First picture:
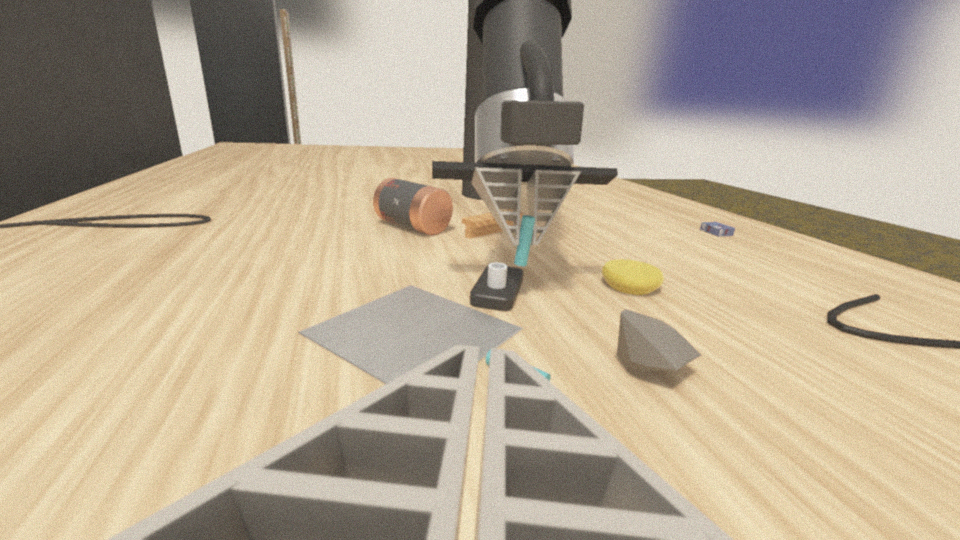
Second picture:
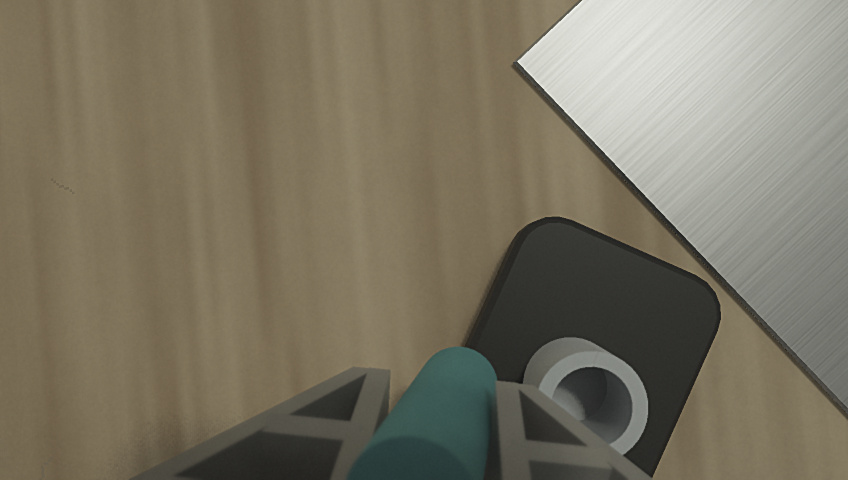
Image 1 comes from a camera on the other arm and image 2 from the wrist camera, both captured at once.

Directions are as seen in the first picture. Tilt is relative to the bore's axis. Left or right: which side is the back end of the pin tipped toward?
Right

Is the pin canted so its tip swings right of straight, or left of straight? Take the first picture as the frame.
Left

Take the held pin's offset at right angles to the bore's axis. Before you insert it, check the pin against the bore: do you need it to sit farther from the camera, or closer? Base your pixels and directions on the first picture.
Closer

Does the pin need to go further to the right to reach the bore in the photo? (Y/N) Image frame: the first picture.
N

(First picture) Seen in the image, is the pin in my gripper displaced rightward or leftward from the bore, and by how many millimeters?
Rightward, 15.4 mm

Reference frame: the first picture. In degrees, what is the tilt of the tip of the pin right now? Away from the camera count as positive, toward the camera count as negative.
-4°

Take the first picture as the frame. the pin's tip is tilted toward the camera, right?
yes
